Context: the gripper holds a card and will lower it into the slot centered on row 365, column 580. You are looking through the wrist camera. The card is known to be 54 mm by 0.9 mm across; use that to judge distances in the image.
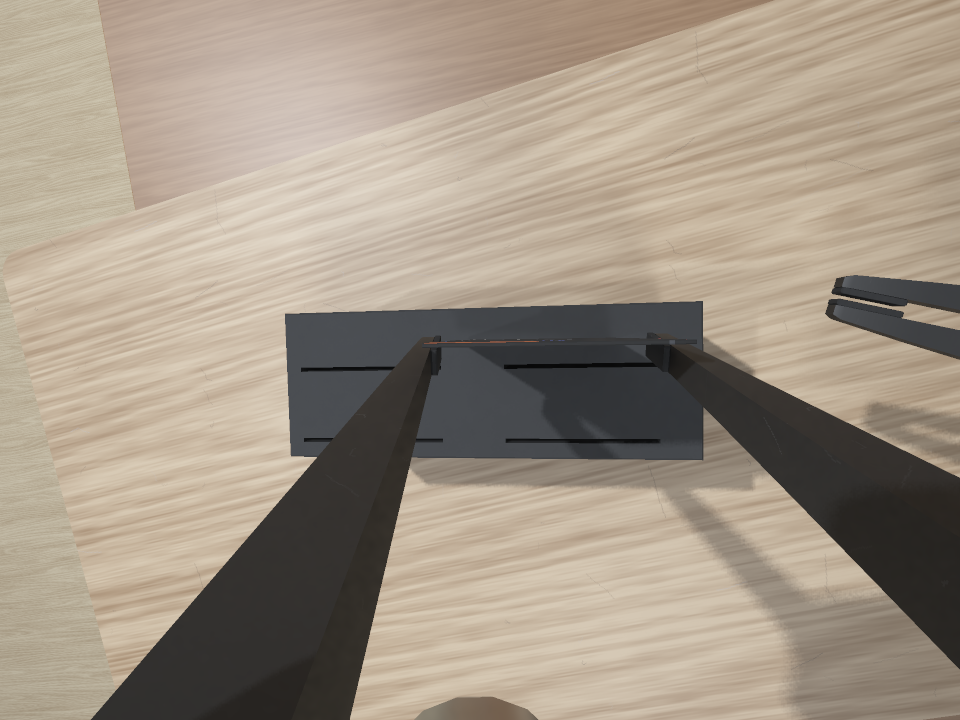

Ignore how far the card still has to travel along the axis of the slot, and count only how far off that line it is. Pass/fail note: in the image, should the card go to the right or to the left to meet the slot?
To the right

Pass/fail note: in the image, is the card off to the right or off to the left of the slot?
Off to the left

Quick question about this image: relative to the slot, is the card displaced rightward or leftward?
It's displaced leftward.

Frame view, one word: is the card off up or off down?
up

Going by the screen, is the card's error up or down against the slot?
The error is up on the screen.

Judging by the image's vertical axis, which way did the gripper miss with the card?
Up

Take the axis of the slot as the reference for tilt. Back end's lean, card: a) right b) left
a

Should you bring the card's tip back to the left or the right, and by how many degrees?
The right, 5°
